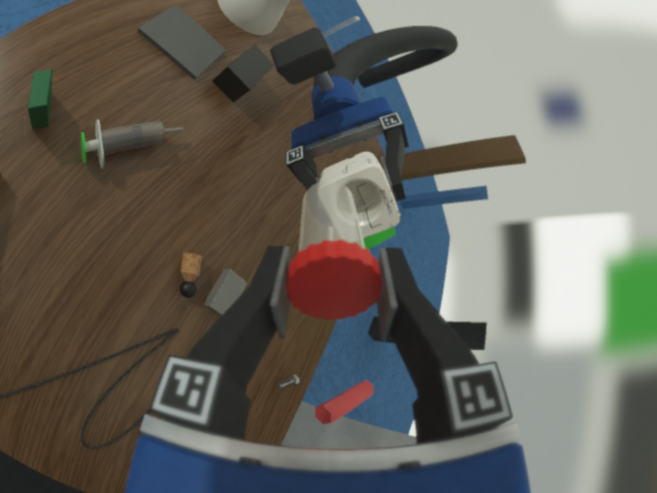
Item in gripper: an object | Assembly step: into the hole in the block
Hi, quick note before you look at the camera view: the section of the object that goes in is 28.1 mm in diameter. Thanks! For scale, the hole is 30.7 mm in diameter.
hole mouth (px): (359, 202)
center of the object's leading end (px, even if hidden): (328, 202)
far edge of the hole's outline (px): (360, 223)
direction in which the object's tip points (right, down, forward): [-0.04, -0.63, 0.77]
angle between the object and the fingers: 4 degrees
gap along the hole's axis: 27.2 mm
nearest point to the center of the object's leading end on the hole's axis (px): (363, 221)
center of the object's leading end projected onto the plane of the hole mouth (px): (329, 186)
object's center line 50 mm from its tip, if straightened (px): (324, 253)
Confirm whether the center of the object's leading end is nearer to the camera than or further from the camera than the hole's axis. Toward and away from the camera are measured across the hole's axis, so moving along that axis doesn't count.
nearer
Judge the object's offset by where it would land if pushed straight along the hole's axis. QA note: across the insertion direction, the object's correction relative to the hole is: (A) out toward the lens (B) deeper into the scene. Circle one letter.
B
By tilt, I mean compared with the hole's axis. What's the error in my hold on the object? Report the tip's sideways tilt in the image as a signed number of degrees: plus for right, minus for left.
-3°
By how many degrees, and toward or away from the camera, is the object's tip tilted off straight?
7 degrees, toward the camera.
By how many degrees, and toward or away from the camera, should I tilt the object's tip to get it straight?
7 degrees, away from the camera.
